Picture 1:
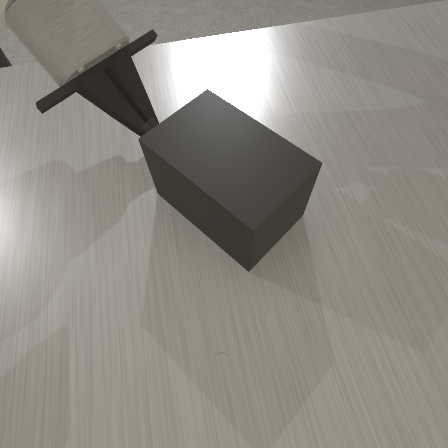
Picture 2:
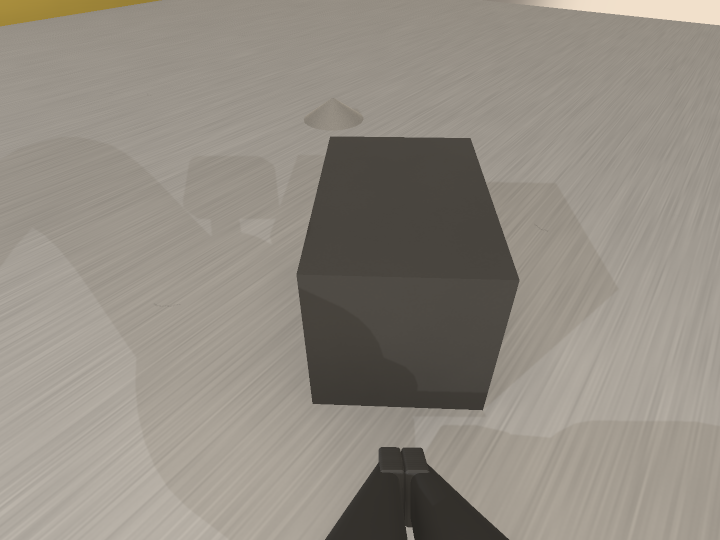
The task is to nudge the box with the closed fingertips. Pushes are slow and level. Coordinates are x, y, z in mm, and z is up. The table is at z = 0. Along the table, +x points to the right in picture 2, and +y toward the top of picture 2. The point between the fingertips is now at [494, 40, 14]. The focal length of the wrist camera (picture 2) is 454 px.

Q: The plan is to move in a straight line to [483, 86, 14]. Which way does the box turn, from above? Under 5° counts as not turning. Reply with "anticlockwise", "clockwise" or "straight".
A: clockwise

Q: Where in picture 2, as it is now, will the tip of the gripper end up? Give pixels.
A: [360, 349]

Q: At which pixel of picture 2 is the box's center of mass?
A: [398, 259]

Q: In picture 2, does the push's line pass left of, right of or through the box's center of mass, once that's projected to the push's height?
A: Left of it
